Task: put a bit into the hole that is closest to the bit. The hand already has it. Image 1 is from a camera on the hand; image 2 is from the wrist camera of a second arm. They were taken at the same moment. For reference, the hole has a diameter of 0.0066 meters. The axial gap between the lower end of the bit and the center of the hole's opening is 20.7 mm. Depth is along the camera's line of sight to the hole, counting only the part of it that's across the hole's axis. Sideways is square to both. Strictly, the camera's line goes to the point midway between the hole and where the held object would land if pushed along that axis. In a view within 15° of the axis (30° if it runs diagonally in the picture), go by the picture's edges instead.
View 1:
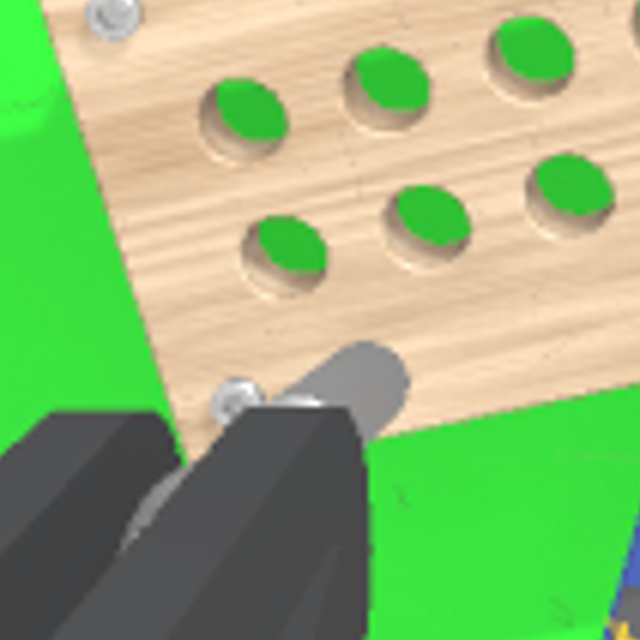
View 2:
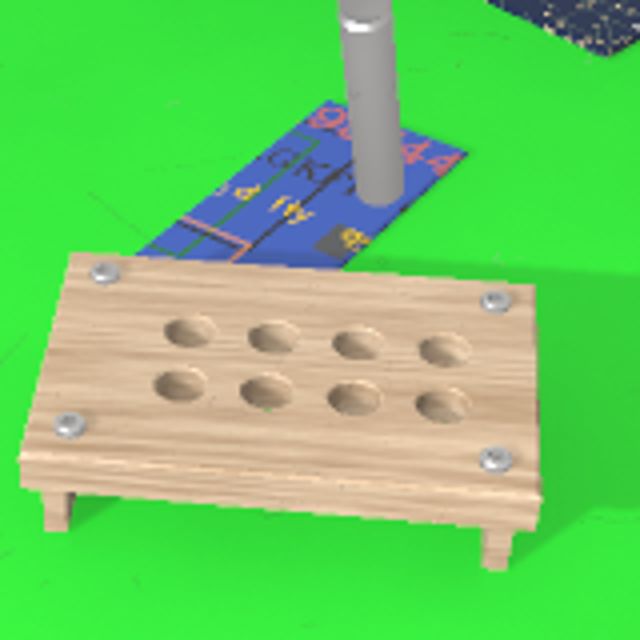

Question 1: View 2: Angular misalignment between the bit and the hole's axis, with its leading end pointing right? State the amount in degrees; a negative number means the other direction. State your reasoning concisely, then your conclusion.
Leading end at [380, 191]
20 mm back along its center line: [370, 69]
If it were straight, that would be at [396, 42]
The difference has a component of 23.2 px left
At about 8.78 px/mm, that's 23.2 / 8.78 = 2.6 mm
Its tail end leans asin(2.6 / 20) = 7° that way, so its leading end points right
Answer: 7
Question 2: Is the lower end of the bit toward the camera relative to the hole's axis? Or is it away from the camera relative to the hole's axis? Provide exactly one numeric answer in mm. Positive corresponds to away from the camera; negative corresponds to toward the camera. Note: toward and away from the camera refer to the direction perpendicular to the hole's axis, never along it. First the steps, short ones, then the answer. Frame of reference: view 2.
View 2: leading end at [380, 191], hole at [359, 343]
View 1: leading end at [366, 383], hole at [424, 228]
Let g be the gap along the axis, d the offset away from view 2's camera, and s the offset to the right in view 2
s ≈ 0.7 mm
In view 2 it looks 18.6 mm out along the axis: 0.79 g + 0.61 d = 18.6
In view 1 it looks 2.0 mm across the axis (right is positive): 0.68 d - 0.73 s = 2.0
Solving: g = 20.7 mm, d = 3.7 mm
Answer: 3.7
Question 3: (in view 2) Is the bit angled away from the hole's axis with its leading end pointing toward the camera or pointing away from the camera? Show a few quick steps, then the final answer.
If it were straight, the bit would be seen about 57° from end-on
It's seen about 43° from end-on
Its tail end leans 57 - 43 = 14° toward the camera, so its leading end points away from the camera
Answer: Away
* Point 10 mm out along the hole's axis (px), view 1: [396, 276]
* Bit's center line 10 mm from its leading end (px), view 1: [343, 403]
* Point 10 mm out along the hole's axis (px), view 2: [365, 280]
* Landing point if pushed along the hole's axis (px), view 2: [366, 326]
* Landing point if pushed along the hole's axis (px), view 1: [427, 275]
